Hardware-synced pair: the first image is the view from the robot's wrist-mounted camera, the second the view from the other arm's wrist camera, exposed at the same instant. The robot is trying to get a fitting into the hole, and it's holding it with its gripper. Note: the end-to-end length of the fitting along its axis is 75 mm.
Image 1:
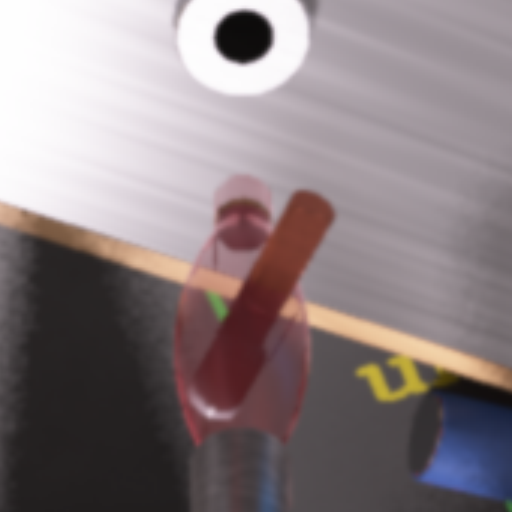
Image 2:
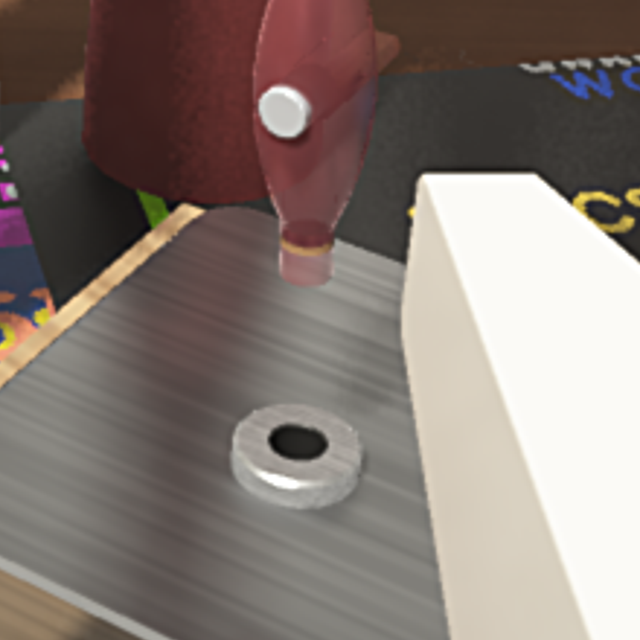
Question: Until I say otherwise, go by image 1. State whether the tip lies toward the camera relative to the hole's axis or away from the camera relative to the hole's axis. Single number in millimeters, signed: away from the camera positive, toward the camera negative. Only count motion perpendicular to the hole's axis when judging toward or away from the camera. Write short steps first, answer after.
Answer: Image 1: tip at [243, 197], hole at [243, 37]
Image 2: tip at [305, 273], hole at [298, 441]
Let g be the gap along the axis, d the offset away from image 1's camera, and s the offset to the right in image 1
s ≈ -1.1 mm
In image 1 it looks 12.3 mm out along the axis: 0.53 g + 0.85 d = 12.3
In image 2 it looks 14.7 mm out along the axis: 0.78 g - 0.63 d + 0.04 s = 14.7
Solving: g = 20.3 mm, d = 1.8 mm
So: 1.8
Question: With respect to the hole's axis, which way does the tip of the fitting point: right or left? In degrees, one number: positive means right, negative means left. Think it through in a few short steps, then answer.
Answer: Tip at [243, 197]
30 mm back along its center line: [241, 448]
If it were straight, that would be at [261, 452]
The difference has a component of 20.1 px left
At about 13.93 px/mm, that's 20.1 / 13.93 = 1.4 mm
Its tail end leans asin(1.4 / 30) = 3° that way, so its tip points right
So: 3
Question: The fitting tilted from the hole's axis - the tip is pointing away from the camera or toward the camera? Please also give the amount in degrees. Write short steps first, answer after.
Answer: If it were straight, the fitting would be seen about 36° from end-on
It's seen about 35° from end-on
Its tail end leans 36 - 35 = 1° toward the camera, so its tip points away from the camera
So: 1° away
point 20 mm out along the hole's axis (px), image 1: [254, 174]
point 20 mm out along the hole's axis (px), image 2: [317, 266]
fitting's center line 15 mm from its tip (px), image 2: [313, 124]
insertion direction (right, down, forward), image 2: [-0.03, 0.84, 0.54]
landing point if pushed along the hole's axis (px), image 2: [286, 453]
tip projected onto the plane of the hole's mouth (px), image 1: [233, 56]
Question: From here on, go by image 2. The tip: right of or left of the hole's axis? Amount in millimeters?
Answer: 1.0 mm left
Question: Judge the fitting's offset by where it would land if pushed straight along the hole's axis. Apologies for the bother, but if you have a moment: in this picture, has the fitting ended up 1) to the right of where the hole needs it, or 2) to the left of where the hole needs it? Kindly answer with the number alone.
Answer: 2
